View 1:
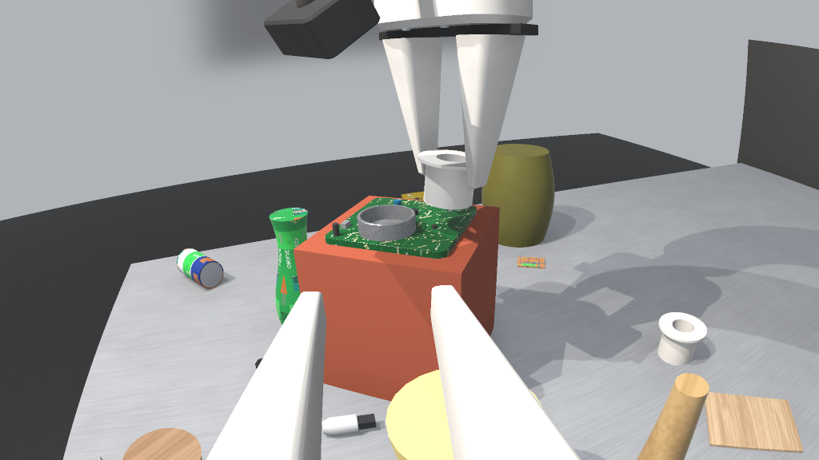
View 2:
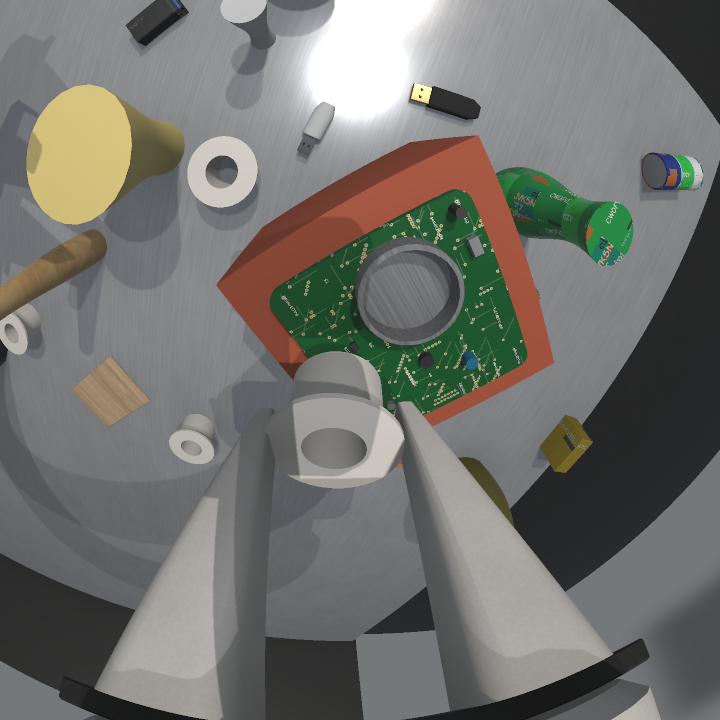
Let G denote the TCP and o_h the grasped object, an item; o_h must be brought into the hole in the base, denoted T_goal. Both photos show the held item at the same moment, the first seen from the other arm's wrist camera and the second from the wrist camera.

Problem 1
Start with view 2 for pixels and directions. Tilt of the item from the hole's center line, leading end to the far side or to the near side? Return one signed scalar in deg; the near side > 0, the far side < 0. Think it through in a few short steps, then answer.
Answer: Leading end at [337, 387]
20 mm back along its center line: [335, 427]
If it were straight, that would be at [339, 424]
The difference has a component of 2.2 px to the far side
At about 2.27 px/mm, that's 2.2 / 2.27 = 1.0 mm
Its tail end leans asin(1.0 / 20) = 3° that way, so its leading end points to the near side
Answer: 3

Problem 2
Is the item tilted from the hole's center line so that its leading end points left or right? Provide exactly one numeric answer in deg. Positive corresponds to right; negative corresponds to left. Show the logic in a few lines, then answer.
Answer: Leading end at [337, 387]
20 mm back along its center line: [335, 427]
If it were straight, that would be at [339, 424]
The difference has a component of 5.2 px left
At about 3.01 px/mm, that's 5.2 / 3.01 = 1.7 mm
Its tail end leans asin(1.7 / 20) = 5° that way, so its leading end points right
Answer: 5

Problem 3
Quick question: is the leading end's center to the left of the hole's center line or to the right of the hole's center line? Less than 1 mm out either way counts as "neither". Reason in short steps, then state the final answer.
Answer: Leading end at [337, 387], hole at [412, 298]
Gap along the axis ≈ 8.7 mm
Pushed straight in, it lands at [336, 374]
Its miss has a component of 92.8 px left
Scale that way ≈ 2.7 px/mm
Offset = 92.8 / 2.7 = 34.4 mm
Answer: Left

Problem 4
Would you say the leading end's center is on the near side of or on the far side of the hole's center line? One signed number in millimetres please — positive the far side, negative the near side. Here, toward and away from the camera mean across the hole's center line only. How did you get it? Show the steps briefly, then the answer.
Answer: View 2: leading end at [337, 387], hole at [412, 298]
View 1: leading end at [447, 200], hole at [386, 214]
Let g be the gap along the axis, d the offset away from view 2's camera, and s the offset to the right in view 2
s ≈ -34.4 mm
In view 2 it looks 14.9 mm out along the axis: 0.44 g + 0.85 d + 0.27 s = 14.9
In view 1 it looks 6.5 mm out along the axis: 0.94 g + 0.26 d + 0.23 s = 6.5
Solving: g = 8.7 mm, d = 23.9 mm
Answer: 23.9

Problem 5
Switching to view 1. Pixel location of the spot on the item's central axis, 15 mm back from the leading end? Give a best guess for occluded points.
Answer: [449, 179]

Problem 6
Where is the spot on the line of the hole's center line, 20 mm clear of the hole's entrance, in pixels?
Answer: [384, 185]

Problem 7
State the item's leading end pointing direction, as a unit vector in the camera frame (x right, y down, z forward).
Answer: [-0.06, 0.92, 0.39]

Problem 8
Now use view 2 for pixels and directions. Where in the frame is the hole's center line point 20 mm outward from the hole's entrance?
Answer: [426, 323]

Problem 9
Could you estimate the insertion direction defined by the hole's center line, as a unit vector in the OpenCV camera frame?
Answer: [-0.09, -0.54, 0.84]

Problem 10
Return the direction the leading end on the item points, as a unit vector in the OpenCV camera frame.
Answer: [-0.01, -0.59, 0.80]

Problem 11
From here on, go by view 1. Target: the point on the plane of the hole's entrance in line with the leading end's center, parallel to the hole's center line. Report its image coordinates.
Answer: [448, 213]

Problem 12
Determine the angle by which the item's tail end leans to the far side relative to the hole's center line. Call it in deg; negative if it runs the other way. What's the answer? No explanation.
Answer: -1
